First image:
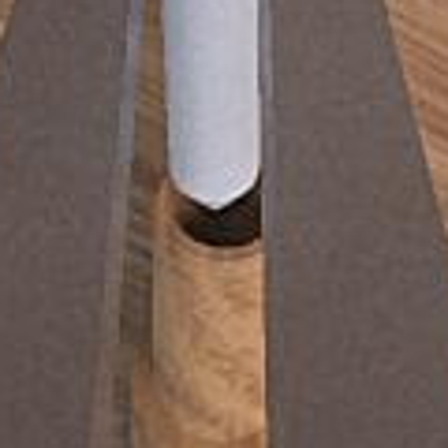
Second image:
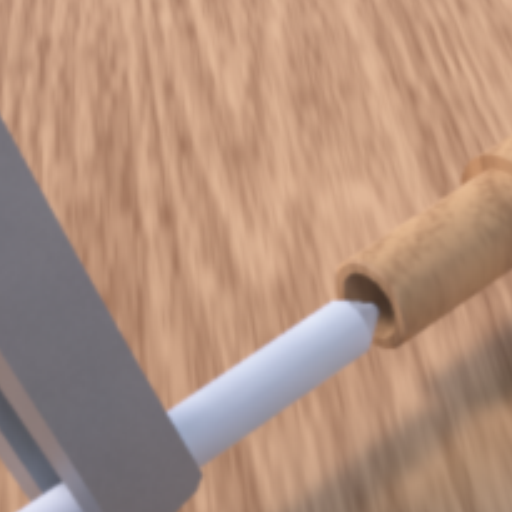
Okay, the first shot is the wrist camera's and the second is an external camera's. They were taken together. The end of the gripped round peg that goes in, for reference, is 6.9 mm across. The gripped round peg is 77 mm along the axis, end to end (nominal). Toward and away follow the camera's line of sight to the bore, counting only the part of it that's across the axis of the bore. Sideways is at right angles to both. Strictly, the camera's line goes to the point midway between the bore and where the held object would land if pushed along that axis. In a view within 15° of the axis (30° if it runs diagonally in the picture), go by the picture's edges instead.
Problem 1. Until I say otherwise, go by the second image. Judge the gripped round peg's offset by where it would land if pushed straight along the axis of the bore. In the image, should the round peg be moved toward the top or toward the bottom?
Top
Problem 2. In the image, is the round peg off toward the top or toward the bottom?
Bottom
